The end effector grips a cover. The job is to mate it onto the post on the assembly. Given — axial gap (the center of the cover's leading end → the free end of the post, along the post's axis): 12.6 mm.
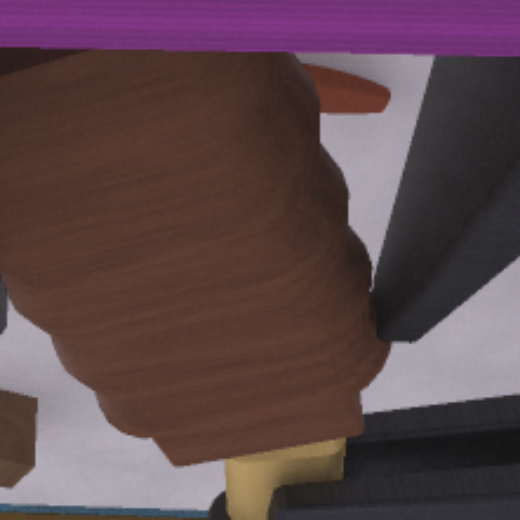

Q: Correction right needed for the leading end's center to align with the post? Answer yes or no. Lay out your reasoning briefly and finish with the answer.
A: Leading end at (263, 403), post at (284, 434)
Gap along the axis ≈ 12.6 mm
Pushed straight on, it lands at (264, 455)
Its miss has a component of 20.5 px left
Scale that way ≈ 6.03 px/mm
Offset = 20.5 / 6.03 = 3.4 mm
Final answer: yes

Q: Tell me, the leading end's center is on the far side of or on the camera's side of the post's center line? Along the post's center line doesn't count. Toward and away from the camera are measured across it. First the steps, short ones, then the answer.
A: Leading end at (263, 403), post at (284, 434)
Gap along the axis ≈ 12.6 mm
Pushed straight on, it lands at (264, 455)
Its miss has a component of 21.1 px towards the camera
Scale that way ≈ 4.61 px/mm
Offset = 21.1 / 4.61 = 4.6 mm
Final answer: camera's side

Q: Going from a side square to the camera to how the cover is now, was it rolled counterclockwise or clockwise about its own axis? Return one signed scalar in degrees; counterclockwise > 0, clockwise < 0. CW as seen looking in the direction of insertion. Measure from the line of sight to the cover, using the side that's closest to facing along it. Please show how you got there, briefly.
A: Across its leading end, its midline runs from (171, 421) to (359, 385)
Square to the camera, that would run from (178, 451) to (349, 355)
So it's rolled about 22° clockwise
Final answer: -22

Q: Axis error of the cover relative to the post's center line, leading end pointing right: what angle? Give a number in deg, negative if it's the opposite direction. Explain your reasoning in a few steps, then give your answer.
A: Leading end at (263, 403)
50 mm back along its center line: (146, 193)
If it were straight, that would be at (260, 124)
The difference has a component of 112.1 px left
At about 8.43 px/mm, that's 112.1 / 8.43 = 13.3 mm
Its rear end leans asin(13.3 / 50) = 15° that way, so its leading end points right
Final answer: 15

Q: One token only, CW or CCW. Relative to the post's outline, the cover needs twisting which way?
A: CCW

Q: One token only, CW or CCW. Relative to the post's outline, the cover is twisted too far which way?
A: CW

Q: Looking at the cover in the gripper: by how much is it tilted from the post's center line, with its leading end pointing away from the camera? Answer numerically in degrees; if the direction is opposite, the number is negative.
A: 11

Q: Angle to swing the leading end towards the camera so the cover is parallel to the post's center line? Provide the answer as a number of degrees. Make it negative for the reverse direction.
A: 11

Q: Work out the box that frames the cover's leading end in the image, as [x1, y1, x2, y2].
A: [171, 338, 365, 469]

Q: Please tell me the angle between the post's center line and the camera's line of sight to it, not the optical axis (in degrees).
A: 40°

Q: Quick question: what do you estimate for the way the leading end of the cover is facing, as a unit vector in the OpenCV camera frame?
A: [0.32, 0.47, 0.82]

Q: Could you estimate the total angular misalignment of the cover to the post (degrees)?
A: 19°
